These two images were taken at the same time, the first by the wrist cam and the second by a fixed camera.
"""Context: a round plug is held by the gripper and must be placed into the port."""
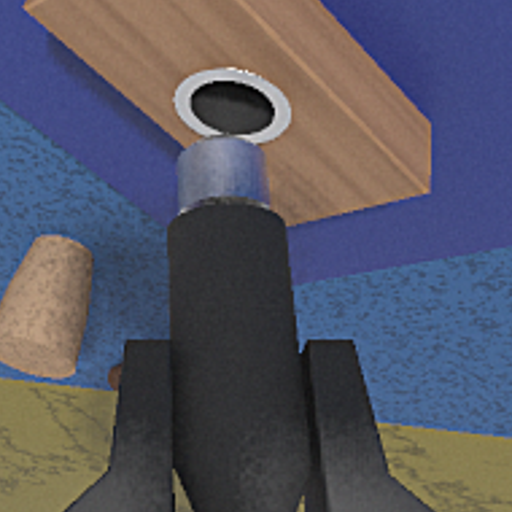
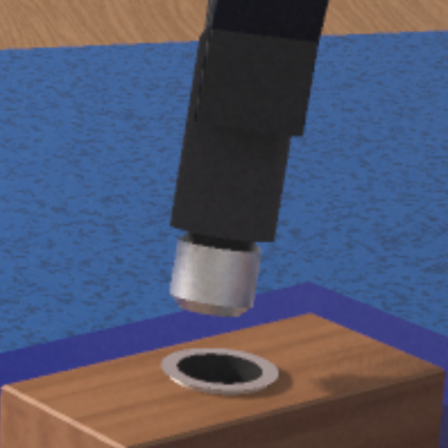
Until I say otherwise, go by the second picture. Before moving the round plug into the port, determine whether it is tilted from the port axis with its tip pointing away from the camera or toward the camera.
toward
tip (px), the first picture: [220, 150]
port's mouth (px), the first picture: [231, 108]
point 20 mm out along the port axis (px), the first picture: [211, 206]
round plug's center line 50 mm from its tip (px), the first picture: [242, 487]
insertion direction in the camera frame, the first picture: [0.26, -0.76, 0.59]
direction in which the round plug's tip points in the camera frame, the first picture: [0.03, -0.84, 0.55]
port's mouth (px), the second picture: [219, 368]
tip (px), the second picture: [209, 311]
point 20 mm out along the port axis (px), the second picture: [227, 262]
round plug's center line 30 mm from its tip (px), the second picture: [236, 143]
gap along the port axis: 10.7 mm
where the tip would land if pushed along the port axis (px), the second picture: [205, 368]
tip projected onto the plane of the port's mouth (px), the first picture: [231, 99]
